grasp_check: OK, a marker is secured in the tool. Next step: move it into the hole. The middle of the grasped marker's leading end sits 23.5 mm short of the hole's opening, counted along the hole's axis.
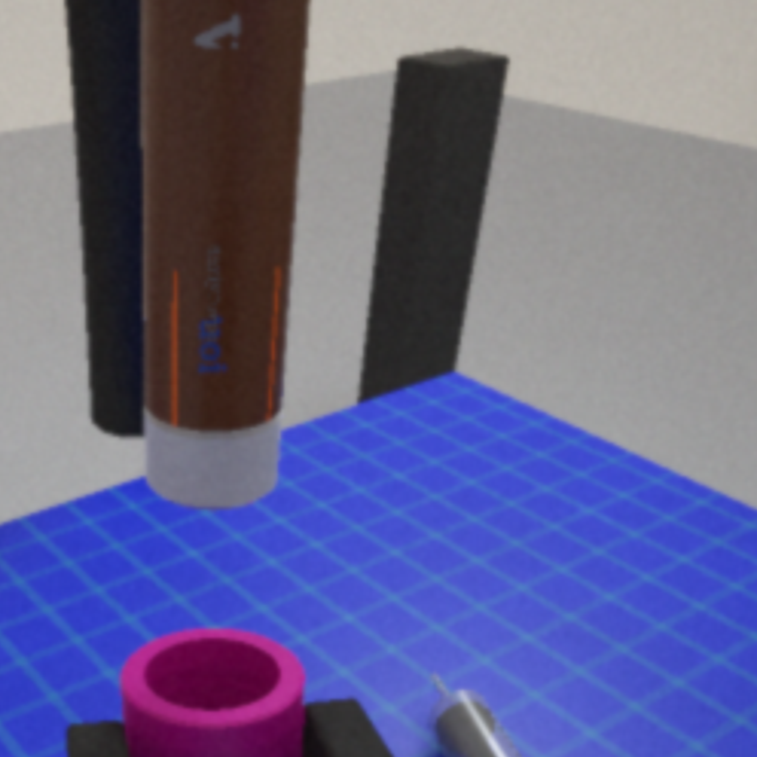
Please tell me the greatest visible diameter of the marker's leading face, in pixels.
115
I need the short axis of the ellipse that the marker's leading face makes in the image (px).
53
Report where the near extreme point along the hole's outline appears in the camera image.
[212, 710]
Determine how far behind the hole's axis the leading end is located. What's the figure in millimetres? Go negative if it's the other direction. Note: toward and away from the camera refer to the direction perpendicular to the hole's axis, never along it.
7
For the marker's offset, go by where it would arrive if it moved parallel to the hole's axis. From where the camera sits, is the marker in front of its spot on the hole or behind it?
behind
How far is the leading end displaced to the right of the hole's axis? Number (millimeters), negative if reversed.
0
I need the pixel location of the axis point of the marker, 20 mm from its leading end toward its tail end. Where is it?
[215, 325]
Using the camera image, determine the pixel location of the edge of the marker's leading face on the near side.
[211, 510]
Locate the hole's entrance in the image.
[211, 672]
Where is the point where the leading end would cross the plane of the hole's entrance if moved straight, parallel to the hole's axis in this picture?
[213, 644]
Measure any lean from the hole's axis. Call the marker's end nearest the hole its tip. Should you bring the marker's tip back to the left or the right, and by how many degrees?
The right, 2°
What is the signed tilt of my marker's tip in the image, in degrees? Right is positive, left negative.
-2°
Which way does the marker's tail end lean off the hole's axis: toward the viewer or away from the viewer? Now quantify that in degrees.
6° toward
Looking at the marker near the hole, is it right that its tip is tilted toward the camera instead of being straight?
No
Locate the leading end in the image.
[211, 482]
